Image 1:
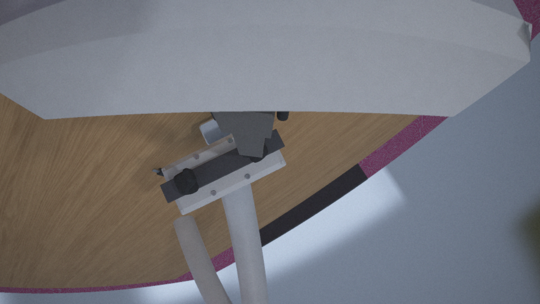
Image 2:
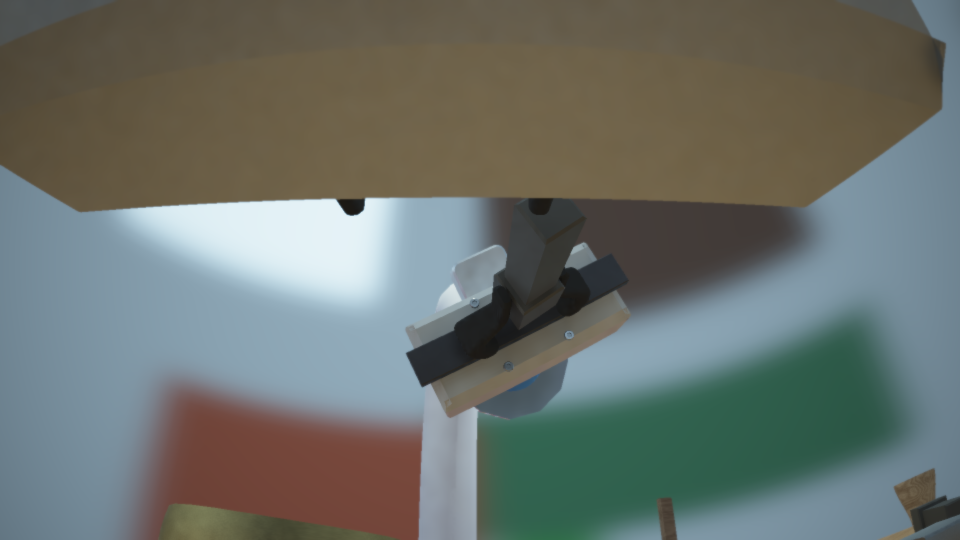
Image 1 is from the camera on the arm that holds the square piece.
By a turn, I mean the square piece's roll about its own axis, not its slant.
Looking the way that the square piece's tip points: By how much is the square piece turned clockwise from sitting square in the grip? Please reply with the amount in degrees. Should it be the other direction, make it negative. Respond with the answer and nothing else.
7
